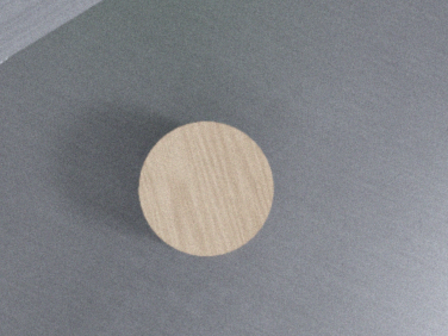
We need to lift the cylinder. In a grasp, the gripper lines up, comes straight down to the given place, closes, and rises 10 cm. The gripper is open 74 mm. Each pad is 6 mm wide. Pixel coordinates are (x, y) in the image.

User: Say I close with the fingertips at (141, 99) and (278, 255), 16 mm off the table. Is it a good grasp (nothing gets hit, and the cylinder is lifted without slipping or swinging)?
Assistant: Yes.
